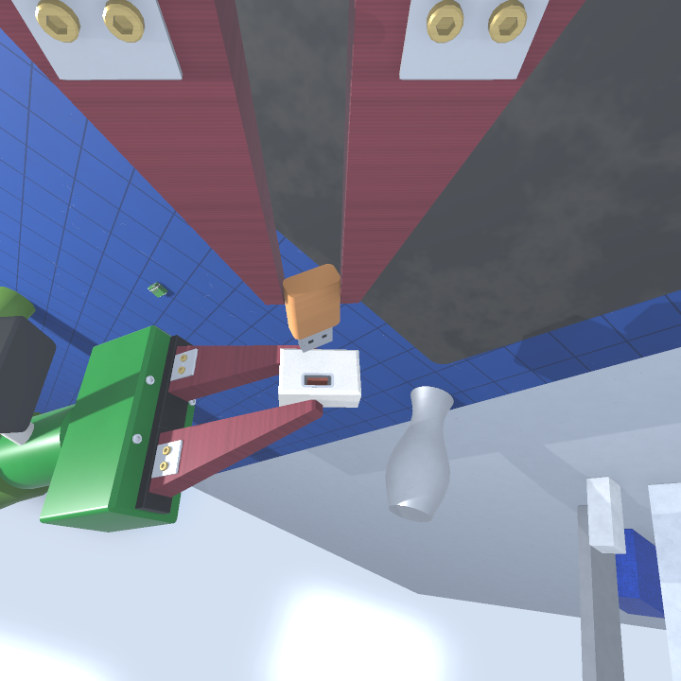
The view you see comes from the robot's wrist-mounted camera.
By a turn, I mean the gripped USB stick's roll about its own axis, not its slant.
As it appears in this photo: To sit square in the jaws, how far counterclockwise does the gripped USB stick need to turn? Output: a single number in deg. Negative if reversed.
-25
